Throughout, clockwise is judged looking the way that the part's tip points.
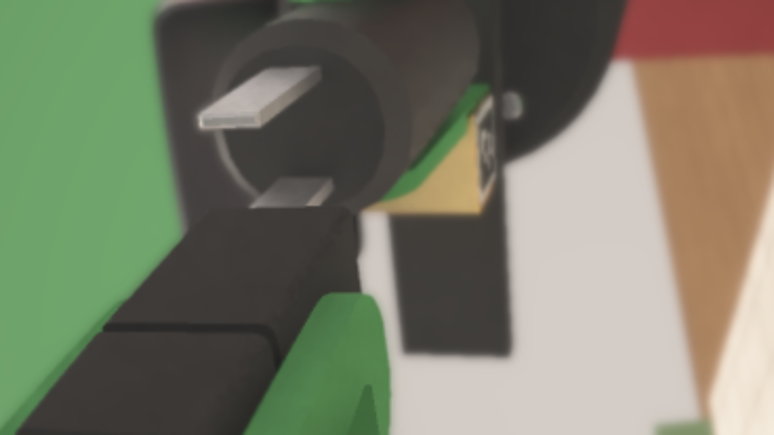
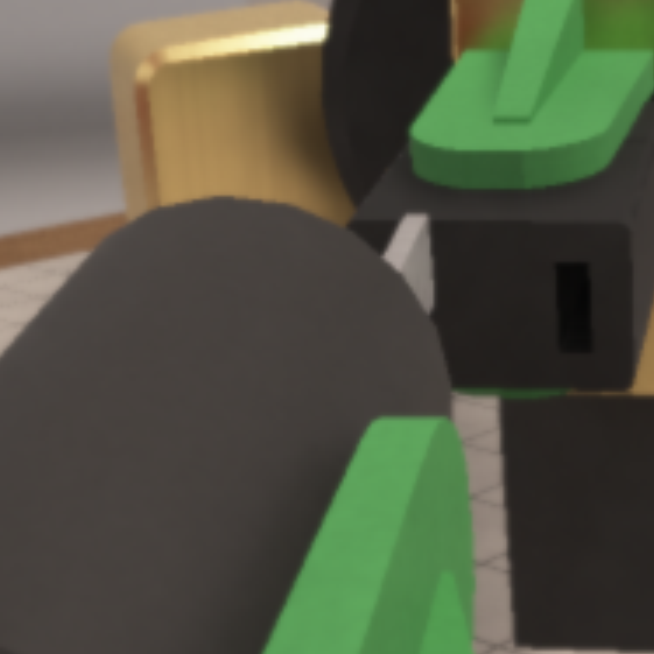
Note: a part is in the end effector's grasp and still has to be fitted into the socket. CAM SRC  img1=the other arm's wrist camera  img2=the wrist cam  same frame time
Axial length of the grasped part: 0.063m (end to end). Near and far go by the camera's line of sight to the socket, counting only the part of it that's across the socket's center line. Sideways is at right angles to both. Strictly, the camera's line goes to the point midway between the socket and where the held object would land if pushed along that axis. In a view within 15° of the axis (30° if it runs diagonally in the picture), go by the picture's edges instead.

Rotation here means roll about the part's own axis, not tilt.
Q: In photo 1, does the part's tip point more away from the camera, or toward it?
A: Toward
